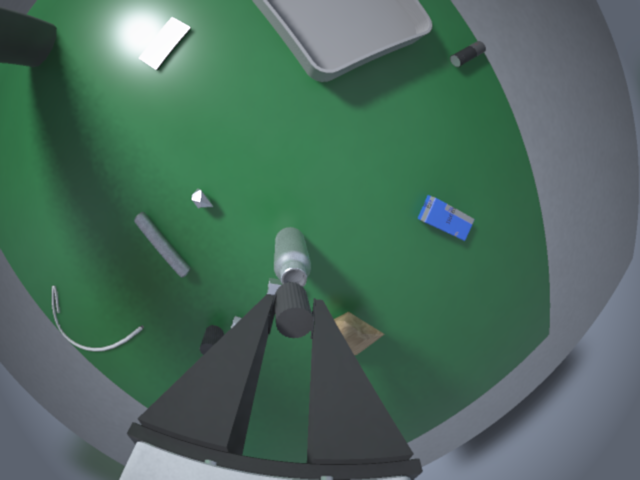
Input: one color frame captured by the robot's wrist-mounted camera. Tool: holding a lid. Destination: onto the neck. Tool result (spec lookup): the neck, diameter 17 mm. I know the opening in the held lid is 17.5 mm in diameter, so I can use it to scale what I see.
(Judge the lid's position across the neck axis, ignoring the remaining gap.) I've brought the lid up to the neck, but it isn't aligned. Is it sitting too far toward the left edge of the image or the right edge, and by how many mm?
The left edge, 3 mm

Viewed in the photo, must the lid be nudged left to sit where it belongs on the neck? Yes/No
No

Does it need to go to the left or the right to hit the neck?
right

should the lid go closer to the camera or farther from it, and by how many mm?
closer to the camera, 10 mm

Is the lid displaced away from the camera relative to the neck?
Yes

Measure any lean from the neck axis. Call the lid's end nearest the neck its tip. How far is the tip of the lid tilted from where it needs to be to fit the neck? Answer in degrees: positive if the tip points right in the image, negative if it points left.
-2°

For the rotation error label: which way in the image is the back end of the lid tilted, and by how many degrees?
Right, 2°

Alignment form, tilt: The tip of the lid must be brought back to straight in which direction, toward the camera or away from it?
The tip must be brought back 2° toward the camera.

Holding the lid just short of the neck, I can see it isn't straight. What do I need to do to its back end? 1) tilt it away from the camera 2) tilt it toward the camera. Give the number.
1
